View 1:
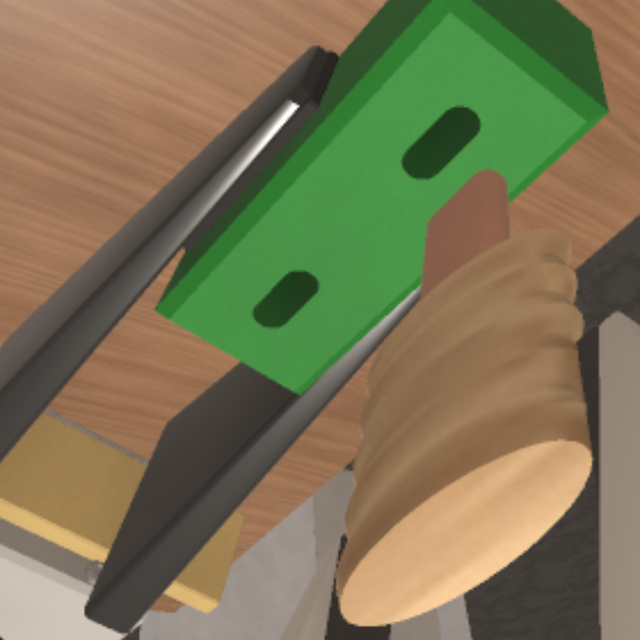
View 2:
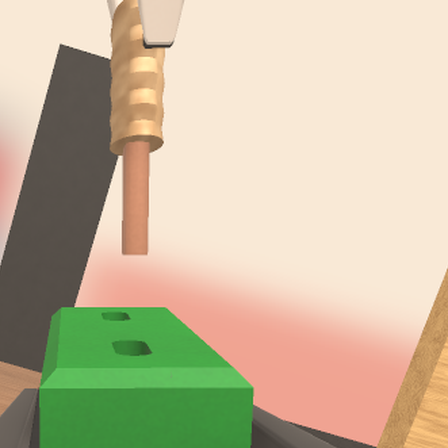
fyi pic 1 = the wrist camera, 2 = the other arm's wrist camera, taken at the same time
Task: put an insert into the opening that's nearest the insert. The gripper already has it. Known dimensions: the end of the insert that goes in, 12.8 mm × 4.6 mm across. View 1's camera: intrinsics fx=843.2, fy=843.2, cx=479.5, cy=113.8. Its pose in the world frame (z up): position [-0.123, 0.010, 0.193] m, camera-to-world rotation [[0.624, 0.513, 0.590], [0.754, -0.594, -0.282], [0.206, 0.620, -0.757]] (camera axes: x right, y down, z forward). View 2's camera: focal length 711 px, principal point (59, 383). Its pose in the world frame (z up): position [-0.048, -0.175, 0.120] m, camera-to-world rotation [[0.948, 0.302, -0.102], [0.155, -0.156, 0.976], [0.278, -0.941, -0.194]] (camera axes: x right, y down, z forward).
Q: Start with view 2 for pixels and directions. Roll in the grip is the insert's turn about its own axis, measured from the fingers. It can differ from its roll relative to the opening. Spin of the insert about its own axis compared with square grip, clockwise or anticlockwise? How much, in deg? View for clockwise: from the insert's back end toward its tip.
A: 0.0°
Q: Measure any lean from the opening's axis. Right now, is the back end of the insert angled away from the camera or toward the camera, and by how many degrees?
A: Away from the camera, 2.3 degrees
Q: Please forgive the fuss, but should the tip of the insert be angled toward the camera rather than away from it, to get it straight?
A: No
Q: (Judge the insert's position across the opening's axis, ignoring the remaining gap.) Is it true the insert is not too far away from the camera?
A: No
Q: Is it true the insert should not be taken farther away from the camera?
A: Yes
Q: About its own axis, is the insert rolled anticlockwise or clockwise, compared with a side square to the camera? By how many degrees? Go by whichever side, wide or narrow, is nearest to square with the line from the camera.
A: 5.2° anticlockwise
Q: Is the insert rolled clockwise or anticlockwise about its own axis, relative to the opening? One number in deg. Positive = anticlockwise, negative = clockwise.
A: 0.0
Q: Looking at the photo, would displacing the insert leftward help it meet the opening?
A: Yes
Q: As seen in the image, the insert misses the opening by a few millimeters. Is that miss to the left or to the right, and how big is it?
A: To the right, 3.7 mm
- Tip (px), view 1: (466, 205)
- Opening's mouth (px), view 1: (440, 144)
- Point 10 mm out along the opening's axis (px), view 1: (435, 185)
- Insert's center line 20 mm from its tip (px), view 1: (463, 314)
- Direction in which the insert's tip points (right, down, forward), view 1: [0.00, -0.47, 0.89]
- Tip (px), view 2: (134, 255)
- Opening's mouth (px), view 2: (115, 316)
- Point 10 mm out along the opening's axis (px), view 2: (116, 267)
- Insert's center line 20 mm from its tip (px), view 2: (135, 153)
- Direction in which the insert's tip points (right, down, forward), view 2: [0.01, 0.98, 0.18]
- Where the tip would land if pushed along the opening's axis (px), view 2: (133, 315)
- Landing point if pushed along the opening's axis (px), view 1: (470, 152)
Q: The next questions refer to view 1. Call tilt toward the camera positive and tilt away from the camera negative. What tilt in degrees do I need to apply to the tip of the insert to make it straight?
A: +1.9°
